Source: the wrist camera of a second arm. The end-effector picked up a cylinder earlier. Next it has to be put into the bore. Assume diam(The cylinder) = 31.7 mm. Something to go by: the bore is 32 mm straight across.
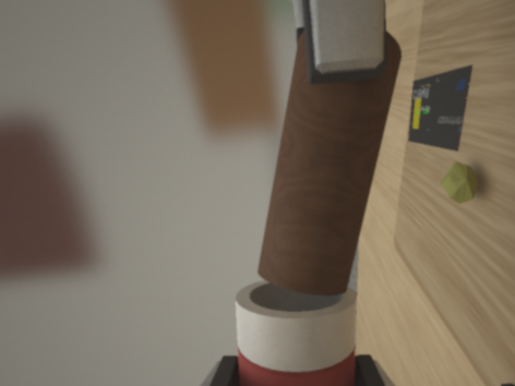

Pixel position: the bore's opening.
(296, 292)
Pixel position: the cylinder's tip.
(302, 278)
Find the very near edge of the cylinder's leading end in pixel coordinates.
(303, 293)
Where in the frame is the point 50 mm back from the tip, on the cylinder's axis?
(332, 130)
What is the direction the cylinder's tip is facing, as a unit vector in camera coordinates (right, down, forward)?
[-0.19, 0.97, 0.15]
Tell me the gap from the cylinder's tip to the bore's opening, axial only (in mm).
4.5 mm
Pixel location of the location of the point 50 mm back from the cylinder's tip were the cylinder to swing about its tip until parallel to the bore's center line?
(301, 127)
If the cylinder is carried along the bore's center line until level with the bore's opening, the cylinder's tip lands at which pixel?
(302, 290)
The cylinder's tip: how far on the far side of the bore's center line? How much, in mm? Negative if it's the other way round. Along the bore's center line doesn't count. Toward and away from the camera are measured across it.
2.5
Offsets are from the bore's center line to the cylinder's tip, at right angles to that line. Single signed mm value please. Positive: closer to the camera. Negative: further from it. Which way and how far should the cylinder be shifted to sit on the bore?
2.5
